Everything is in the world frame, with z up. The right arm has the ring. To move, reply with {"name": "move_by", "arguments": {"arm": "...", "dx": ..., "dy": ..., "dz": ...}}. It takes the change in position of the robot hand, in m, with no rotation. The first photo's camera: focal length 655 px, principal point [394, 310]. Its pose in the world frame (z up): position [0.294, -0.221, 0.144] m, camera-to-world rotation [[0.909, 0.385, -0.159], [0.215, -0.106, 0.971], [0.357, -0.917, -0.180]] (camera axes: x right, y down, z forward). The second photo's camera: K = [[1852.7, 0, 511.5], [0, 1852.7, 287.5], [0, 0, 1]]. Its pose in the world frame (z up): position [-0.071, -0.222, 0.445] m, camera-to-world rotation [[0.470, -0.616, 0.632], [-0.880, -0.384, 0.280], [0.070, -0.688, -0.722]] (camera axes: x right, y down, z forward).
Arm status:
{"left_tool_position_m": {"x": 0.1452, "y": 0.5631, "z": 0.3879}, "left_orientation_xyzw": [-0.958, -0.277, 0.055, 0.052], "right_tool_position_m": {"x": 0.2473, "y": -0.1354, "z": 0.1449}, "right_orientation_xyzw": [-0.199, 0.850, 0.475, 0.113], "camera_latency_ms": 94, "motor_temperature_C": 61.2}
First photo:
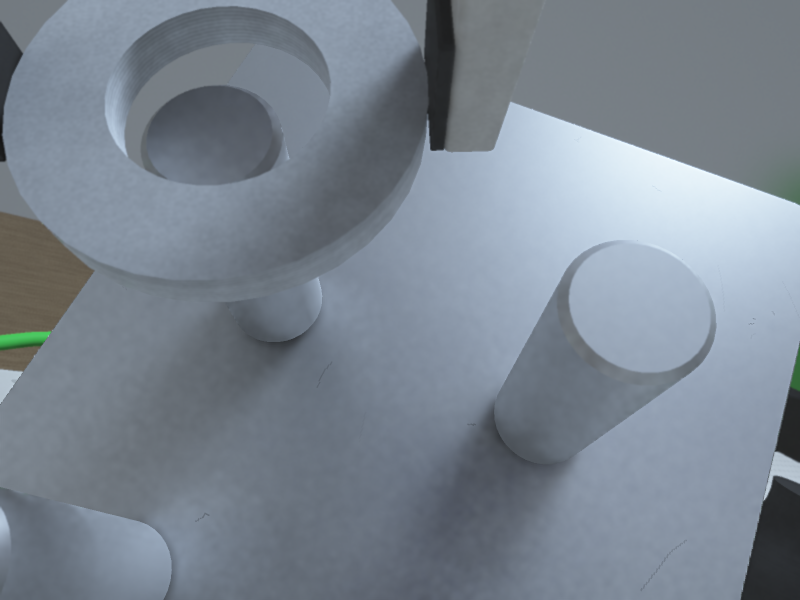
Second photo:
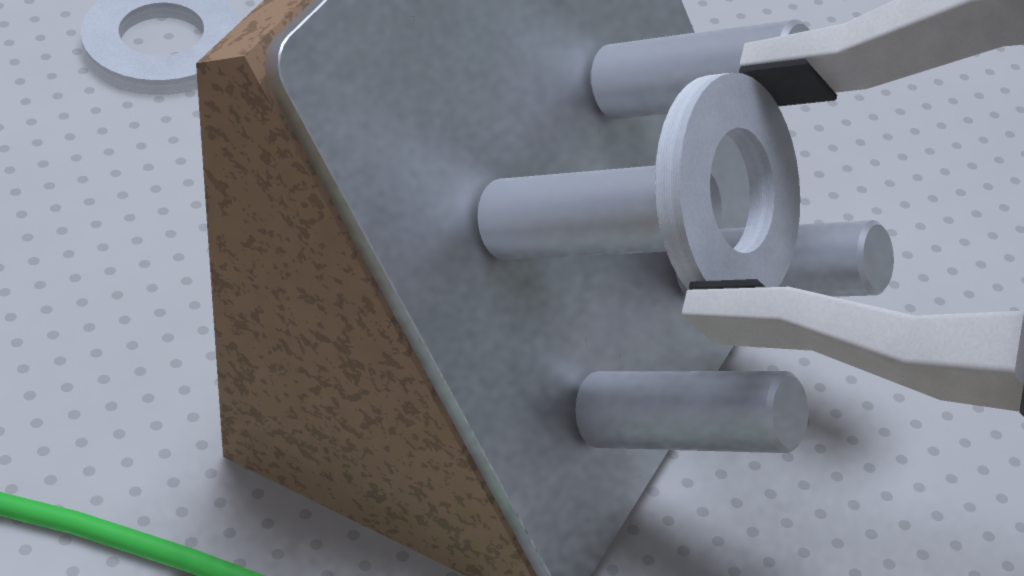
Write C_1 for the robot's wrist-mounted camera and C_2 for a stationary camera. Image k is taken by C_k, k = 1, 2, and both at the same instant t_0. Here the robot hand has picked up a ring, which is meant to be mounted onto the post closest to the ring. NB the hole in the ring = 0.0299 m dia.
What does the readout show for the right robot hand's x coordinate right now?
0.2473
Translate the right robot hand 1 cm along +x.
{"name": "move_by", "arguments": {"arm": "right", "dx": 0.0100, "dy": 0.0000, "dz": 0.0000}}
